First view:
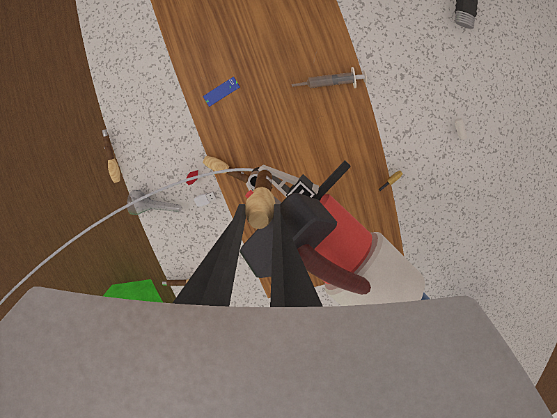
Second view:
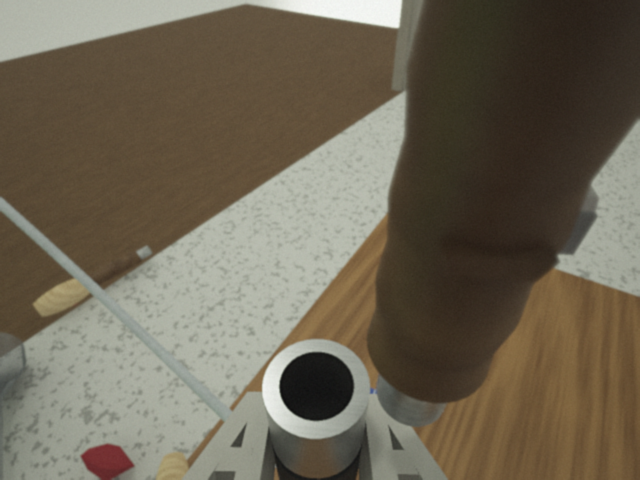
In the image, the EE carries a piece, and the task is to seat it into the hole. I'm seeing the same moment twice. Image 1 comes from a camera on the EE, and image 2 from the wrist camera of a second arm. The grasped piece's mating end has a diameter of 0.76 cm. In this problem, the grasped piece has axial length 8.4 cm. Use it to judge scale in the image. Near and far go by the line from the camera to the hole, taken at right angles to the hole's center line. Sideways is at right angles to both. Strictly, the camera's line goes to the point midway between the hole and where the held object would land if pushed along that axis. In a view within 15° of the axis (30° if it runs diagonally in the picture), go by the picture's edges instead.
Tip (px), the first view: [265, 173]
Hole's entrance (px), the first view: [255, 181]
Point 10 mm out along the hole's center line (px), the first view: [253, 185]
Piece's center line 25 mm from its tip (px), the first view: [263, 183]
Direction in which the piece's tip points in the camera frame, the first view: [0.00, -0.40, 0.92]
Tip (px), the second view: [410, 393]
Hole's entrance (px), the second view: [316, 383]
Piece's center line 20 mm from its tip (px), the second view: [452, 272]
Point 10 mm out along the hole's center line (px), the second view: [315, 330]
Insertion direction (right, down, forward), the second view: [0.00, 0.76, 0.65]
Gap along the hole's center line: 1 mm
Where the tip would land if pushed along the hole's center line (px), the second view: [409, 396]
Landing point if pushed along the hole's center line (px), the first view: [265, 173]

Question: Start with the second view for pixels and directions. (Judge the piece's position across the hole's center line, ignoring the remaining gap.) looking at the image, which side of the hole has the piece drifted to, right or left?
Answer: right

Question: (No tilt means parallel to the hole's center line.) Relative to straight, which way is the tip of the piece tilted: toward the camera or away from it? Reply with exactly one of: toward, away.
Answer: away

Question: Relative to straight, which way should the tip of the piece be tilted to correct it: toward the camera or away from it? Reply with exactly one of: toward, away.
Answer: toward

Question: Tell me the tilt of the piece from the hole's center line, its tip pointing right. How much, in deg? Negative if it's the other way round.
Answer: -0.9

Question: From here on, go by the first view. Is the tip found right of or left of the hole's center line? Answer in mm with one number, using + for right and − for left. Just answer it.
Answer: 5
